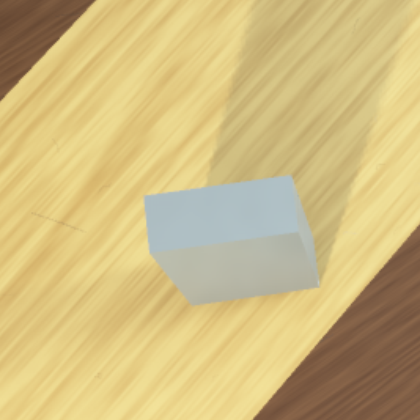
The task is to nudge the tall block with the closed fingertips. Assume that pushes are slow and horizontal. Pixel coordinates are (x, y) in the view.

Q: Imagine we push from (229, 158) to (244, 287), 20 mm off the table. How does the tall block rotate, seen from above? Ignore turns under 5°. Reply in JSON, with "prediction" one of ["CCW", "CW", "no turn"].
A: {"prediction": "CCW"}
